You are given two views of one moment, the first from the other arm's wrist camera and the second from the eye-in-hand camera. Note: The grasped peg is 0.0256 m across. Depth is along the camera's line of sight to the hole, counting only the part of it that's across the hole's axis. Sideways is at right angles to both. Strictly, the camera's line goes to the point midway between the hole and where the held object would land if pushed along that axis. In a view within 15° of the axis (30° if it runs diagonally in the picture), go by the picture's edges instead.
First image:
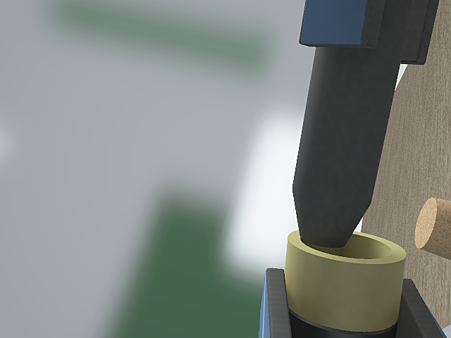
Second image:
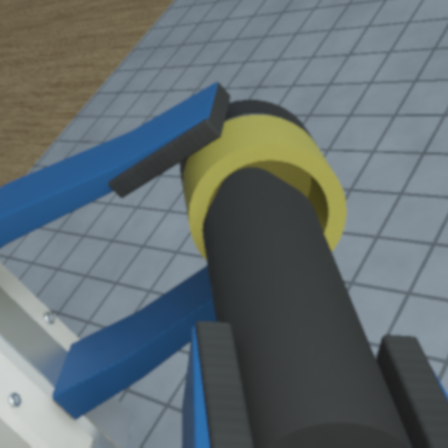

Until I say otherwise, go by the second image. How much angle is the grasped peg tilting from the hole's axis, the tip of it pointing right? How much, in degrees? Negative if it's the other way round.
2.0
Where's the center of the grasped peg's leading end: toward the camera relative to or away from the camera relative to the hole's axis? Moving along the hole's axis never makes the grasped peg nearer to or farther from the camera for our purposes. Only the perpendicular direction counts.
Toward
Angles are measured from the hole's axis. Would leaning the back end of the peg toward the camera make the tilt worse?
No
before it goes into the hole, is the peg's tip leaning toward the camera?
yes
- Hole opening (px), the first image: (344, 243)
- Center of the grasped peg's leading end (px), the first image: (322, 238)
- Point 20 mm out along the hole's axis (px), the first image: (351, 184)
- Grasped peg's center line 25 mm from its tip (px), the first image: (336, 166)
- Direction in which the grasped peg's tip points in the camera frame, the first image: [-0.13, 0.97, 0.19]
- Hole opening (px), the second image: (267, 216)
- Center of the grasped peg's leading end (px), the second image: (249, 195)
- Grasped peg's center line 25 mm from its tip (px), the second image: (266, 253)
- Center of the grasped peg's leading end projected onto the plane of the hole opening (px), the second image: (249, 193)
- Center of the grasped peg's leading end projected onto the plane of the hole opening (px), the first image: (322, 241)
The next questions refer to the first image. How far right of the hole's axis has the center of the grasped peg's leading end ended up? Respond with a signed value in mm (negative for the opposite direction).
-7.4
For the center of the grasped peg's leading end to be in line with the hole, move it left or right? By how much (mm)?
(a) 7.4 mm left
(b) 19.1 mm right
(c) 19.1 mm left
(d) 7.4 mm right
d
